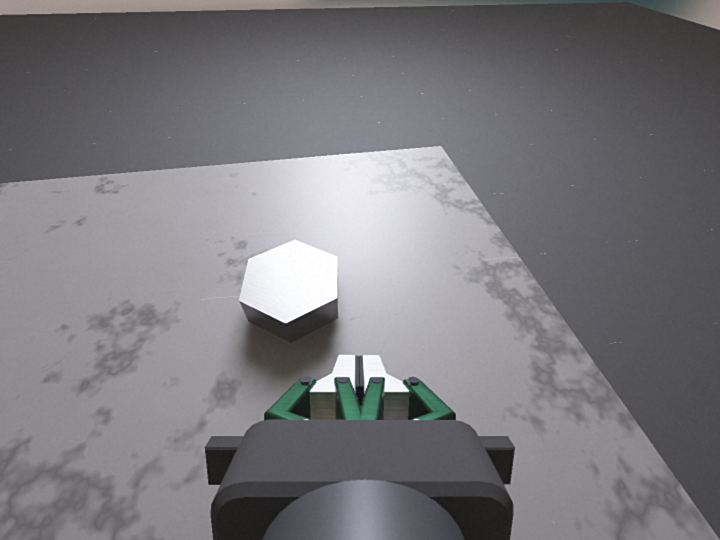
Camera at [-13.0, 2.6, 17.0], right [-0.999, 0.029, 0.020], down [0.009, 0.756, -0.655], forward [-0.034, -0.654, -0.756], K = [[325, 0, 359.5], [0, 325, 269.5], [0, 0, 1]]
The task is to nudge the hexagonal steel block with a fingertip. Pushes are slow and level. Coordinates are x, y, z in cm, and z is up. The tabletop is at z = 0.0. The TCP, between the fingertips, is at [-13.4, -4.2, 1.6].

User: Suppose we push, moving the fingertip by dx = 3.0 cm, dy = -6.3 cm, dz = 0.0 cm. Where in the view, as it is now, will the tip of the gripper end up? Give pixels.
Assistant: [308, 273]

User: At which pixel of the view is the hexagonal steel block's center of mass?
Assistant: [293, 288]

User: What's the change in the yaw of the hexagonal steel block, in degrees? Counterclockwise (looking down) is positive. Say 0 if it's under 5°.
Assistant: 20

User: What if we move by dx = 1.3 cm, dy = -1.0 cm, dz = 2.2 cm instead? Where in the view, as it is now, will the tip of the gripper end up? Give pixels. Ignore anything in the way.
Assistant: [331, 329]
